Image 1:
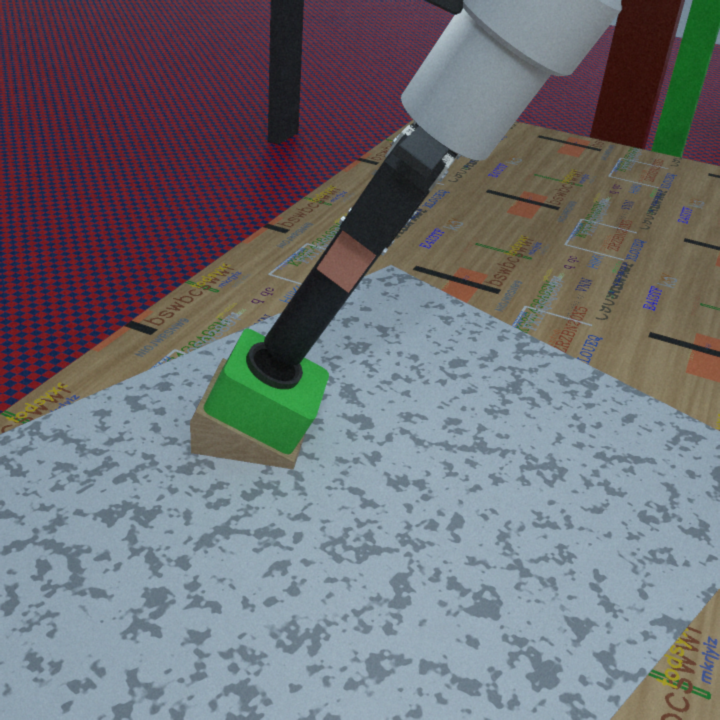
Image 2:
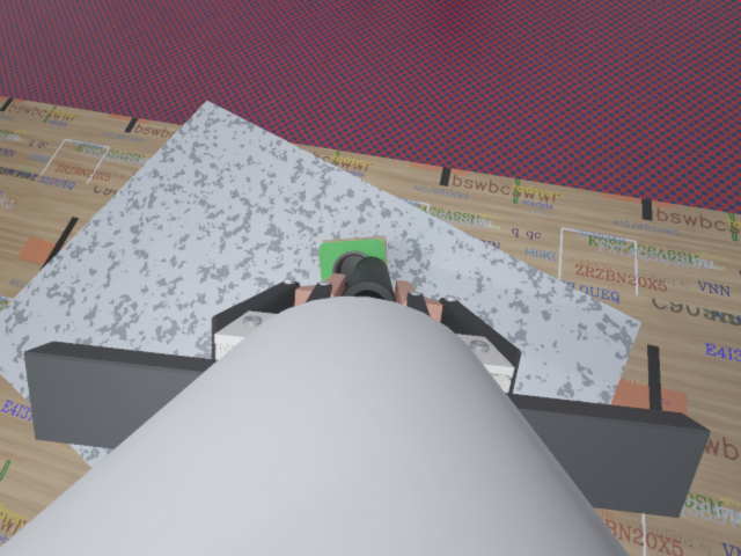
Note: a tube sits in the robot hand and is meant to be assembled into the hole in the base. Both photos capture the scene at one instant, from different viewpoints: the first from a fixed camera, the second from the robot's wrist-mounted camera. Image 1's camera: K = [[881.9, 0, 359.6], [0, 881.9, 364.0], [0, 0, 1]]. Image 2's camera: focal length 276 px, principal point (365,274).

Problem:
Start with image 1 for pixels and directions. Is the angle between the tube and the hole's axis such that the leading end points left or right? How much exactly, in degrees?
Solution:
left, 4°
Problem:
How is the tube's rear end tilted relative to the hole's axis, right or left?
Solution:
right
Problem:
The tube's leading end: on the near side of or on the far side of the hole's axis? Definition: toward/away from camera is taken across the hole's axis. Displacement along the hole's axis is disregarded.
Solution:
far side
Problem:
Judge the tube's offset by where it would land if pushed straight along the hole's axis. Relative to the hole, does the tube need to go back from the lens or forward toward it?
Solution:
Forward toward the lens, 14.8 mm.
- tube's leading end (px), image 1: (283,348)
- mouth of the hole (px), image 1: (276,362)
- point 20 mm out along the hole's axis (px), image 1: (289,340)
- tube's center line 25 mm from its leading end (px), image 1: (302,322)
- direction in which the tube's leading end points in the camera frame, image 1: [-0.53, 0.66, 0.53]
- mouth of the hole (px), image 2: (354,273)
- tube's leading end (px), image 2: (371,273)
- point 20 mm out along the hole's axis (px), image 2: (352,275)
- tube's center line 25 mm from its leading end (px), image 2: (370,278)
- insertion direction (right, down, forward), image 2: [0.04, -0.12, 0.99]
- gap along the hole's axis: 2.2 mm
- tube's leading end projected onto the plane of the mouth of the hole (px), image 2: (371,272)
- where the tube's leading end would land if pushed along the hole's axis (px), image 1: (282,350)
